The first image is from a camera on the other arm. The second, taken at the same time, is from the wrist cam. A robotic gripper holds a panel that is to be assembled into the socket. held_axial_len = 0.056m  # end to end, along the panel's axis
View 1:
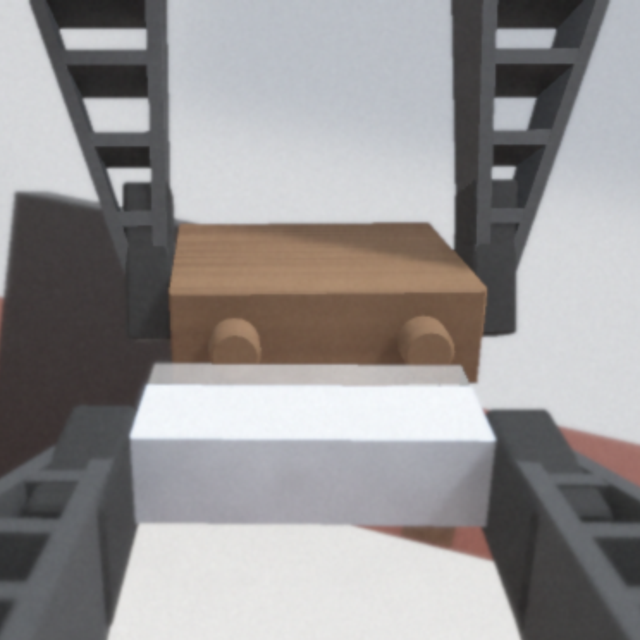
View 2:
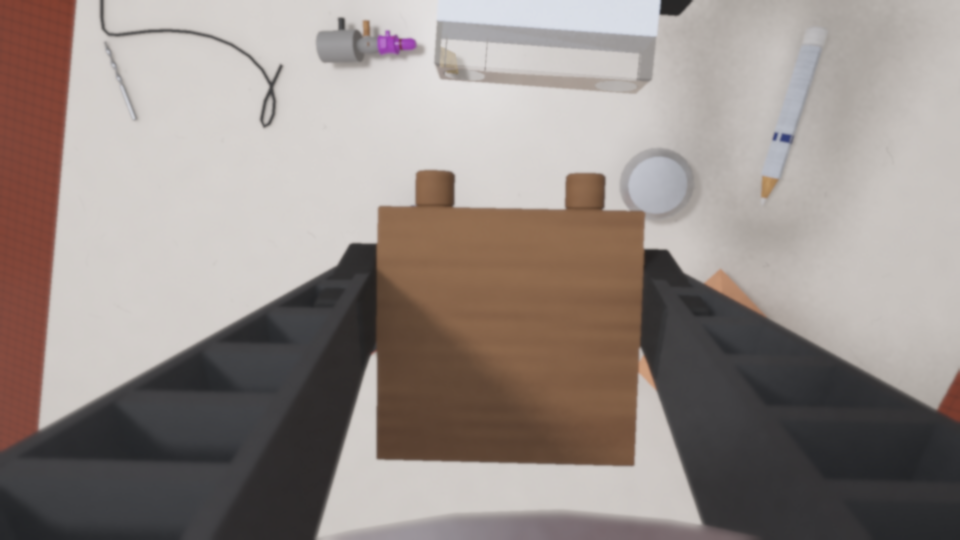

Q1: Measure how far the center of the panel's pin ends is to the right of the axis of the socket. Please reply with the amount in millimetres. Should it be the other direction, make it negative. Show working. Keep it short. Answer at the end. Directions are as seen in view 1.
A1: Leading end at (332, 355), socket at (306, 402)
Gap along the axis ≈ 18.1 mm
Pushed straight in, it lands at (338, 401)
Its miss has a component of 32.0 px to the right
Scale that way ≈ 7.4 px/mm
Offset = 32.0 / 7.4 = 4.3 mm
Answer: 4.3
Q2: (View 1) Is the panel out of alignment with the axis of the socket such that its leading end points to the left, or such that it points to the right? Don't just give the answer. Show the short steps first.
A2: Leading end at (332, 355)
50 mm back along its center line: (306, 269)
If it were straight, that would be at (321, 268)
The difference has a component of 14.7 px to the left
At about 5.1 px/mm, that's 14.7 / 5.1 = 2.9 mm
Its rear end leans asin(2.9 / 50) = 3° that way, so its leading end points to the right
Answer: right
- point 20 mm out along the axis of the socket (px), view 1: (303, 352)
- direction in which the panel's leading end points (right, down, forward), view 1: [0.05, 0.44, -0.90]
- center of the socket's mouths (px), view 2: (540, 80)
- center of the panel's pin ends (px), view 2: (510, 172)
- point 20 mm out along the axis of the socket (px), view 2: (531, 183)
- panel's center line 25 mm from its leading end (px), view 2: (507, 298)
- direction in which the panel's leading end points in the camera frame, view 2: [0.02, -1.00, -0.08]
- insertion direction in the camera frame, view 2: [0.08, -0.99, -0.08]
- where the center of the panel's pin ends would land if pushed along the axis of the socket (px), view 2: (517, 78)
